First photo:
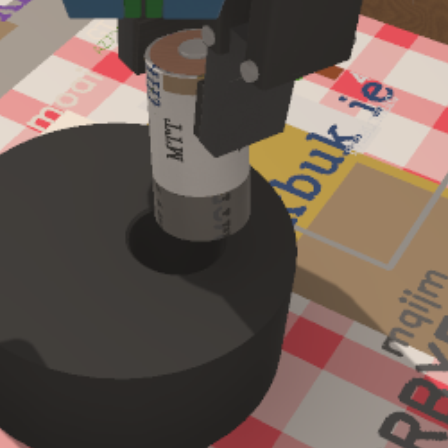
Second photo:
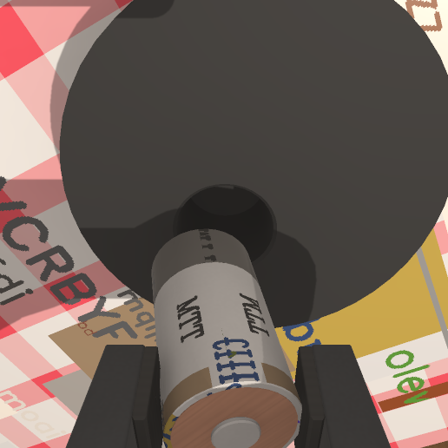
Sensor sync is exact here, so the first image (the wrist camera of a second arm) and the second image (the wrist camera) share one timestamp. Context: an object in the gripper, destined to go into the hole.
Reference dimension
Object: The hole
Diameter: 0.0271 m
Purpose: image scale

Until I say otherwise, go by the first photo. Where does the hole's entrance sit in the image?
(175, 237)
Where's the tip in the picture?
(202, 213)
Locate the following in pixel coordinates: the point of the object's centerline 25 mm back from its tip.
(199, 136)
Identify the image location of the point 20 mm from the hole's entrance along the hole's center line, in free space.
(179, 186)
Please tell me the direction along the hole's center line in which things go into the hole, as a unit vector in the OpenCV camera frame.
[-0.02, 0.72, 0.70]
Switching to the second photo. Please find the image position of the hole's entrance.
(224, 231)
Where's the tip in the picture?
(201, 270)
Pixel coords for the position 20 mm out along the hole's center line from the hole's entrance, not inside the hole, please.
(224, 274)
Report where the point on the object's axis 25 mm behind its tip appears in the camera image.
(215, 336)
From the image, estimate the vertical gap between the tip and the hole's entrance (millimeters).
13
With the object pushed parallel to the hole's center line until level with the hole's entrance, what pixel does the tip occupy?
(203, 243)
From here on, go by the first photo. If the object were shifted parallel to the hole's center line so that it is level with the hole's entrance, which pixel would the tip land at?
(199, 246)
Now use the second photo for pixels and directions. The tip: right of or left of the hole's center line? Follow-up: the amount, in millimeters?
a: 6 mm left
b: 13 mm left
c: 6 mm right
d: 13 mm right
a
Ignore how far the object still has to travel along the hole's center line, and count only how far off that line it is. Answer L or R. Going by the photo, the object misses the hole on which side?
L
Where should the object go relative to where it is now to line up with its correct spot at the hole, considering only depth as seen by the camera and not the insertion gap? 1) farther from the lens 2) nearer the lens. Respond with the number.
2
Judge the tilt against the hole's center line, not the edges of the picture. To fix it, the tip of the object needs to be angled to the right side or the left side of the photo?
It needs to be angled to the right side.
